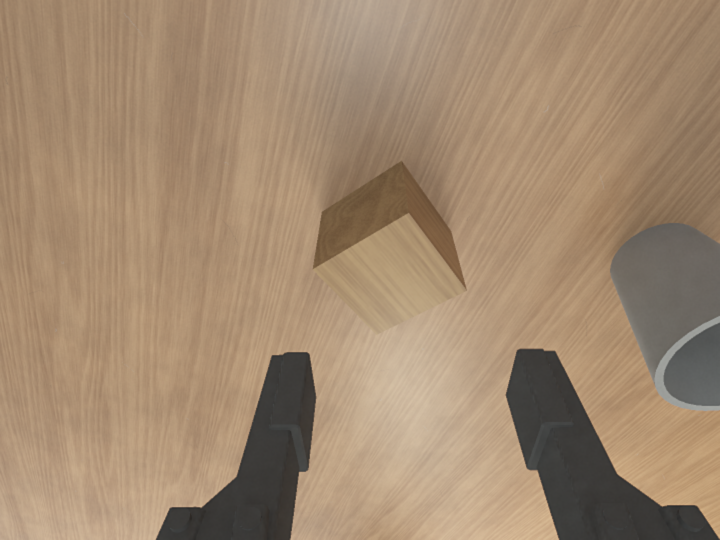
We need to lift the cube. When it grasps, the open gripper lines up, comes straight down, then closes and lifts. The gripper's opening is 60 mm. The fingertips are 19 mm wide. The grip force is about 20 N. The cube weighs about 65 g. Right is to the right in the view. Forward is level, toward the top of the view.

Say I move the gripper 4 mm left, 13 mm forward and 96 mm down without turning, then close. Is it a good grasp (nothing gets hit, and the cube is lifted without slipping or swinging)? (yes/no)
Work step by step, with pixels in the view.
Open fingertips: (322, 190) and (454, 186)
Their height above the table: 13 mm
Way in: clear.
The fingers overlap it by 35 mm from their tips.
They meet a corner or a slope.
That's too steep for friction to hold.
Answer: no

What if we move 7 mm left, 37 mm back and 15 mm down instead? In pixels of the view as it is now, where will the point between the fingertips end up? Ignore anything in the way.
(381, 406)

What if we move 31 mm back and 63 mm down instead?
(396, 309)
